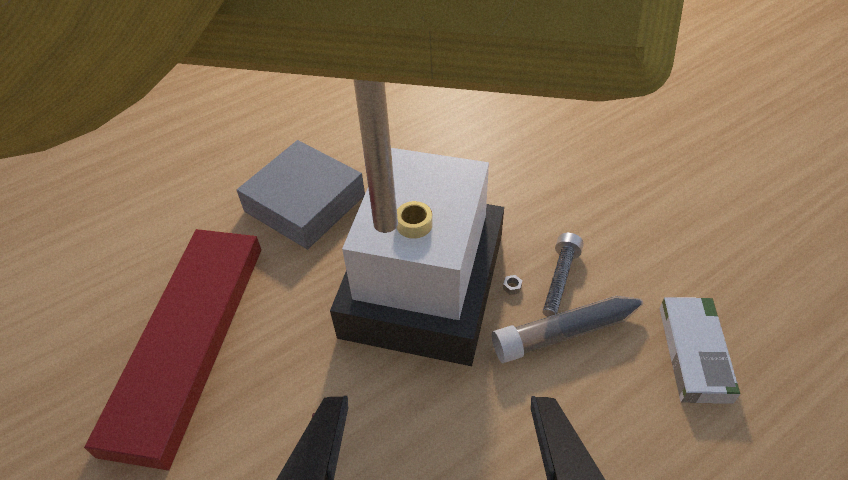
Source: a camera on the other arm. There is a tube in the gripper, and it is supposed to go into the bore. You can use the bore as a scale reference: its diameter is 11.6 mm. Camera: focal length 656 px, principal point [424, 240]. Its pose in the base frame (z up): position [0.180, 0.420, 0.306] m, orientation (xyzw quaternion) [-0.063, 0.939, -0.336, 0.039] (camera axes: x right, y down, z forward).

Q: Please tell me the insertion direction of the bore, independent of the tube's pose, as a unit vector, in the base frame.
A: [0.00, 0.00, -1.00]
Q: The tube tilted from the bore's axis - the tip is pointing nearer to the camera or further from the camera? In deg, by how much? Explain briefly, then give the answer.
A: Tip at [385, 223]
50 mm back along its center line: [374, 125]
If it were straight, that would be at [374, 125]
The difference has a component of 0.0 px further from the camera
At about 1.96 px/mm, that's 0.0 / 1.96 = 0.0 mm
Its rear end leans asin(0.0 / 50) = 0° that way
So: 0 deg
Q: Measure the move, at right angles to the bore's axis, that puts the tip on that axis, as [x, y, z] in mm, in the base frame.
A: [-3.7, -37.5, 0.0]
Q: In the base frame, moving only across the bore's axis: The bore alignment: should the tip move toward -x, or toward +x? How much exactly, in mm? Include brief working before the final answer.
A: Move to the right ≈ 12.3 mm, along [-0.97, -0.23, 0.00]
Move further from the camera ≈ 35.6 mm, along [0.23, -0.97, 0.00]
x: 12.3 × -0.97 + 35.6 × 0.23 = -3.7 mm
So: 3.7 mm -x
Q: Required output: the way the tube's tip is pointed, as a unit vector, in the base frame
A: [0.00, 0.00, -1.00]
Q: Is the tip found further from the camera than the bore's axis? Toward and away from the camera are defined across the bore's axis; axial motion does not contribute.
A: no
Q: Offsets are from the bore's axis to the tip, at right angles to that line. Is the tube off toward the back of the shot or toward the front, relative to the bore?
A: Toward the front
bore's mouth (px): [413, 214]
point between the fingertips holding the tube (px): [364, 16]
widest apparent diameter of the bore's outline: 25 px
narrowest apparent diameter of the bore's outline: 18 px
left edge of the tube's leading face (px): [373, 224]
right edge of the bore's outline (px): [425, 213]
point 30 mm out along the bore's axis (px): [410, 168]
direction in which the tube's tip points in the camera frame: [0.03, 0.64, 0.77]
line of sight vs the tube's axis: 41 deg
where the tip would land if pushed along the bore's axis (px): [391, 277]
